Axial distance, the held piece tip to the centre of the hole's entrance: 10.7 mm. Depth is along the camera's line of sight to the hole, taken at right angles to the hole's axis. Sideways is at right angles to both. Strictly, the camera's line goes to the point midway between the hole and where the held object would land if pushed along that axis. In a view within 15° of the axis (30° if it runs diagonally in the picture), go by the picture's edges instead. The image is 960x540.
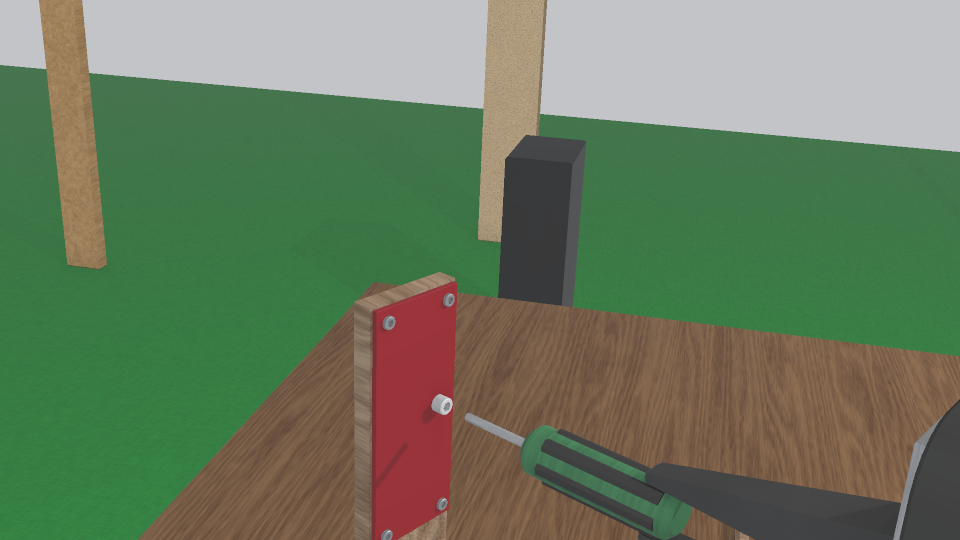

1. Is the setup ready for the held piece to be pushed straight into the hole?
Yes. It's lined up and straight, so push it straight in.
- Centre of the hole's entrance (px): (447, 407)
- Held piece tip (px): (466, 416)
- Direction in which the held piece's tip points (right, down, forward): [-0.75, -0.26, 0.61]
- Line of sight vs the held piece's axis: 55 deg
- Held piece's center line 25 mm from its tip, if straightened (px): (516, 439)
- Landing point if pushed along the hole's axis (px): (447, 407)
